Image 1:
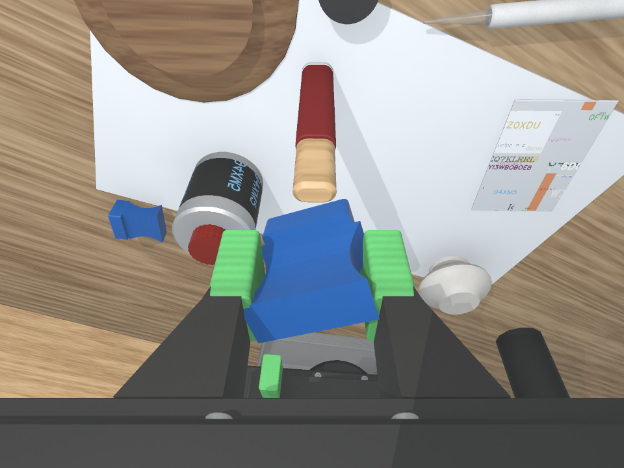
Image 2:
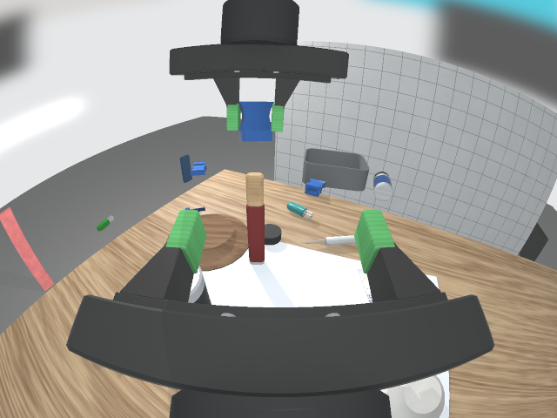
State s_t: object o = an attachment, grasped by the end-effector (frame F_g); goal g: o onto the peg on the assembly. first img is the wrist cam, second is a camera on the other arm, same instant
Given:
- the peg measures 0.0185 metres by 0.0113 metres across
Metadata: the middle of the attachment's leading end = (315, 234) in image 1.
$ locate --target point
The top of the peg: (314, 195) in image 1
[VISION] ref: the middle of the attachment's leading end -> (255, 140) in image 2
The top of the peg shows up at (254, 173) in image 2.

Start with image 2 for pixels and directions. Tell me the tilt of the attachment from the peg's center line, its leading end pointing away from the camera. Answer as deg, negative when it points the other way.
-14

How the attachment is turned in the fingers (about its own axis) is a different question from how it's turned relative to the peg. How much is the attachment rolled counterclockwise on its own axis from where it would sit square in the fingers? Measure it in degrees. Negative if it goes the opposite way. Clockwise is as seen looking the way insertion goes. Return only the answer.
18

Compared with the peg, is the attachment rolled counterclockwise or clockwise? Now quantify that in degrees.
19° counterclockwise

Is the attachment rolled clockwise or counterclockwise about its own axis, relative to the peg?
counterclockwise

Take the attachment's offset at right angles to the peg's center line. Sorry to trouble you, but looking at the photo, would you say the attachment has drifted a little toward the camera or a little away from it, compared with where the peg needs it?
away

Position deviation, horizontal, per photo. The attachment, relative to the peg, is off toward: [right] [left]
Right

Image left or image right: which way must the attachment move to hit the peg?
Image left
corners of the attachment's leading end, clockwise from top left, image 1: (265, 219), (347, 197), (363, 249), (287, 267)
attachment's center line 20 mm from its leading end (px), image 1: (312, 269)
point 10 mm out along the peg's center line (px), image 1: (314, 211)
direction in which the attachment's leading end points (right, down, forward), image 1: [0.05, -0.52, 0.85]
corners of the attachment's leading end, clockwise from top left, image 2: (239, 141), (266, 140), (273, 140), (244, 141)
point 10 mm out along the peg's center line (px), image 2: (254, 164)
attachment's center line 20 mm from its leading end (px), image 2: (255, 120)
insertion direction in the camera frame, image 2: [-0.04, 0.83, 0.55]
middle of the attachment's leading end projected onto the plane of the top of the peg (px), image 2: (256, 170)
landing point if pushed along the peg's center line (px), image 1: (316, 177)

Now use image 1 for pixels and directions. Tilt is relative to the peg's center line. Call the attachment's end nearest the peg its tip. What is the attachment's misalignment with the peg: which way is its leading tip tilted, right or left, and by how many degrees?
Right, 2 degrees

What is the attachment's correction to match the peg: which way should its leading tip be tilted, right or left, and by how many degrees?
Left, 2 degrees
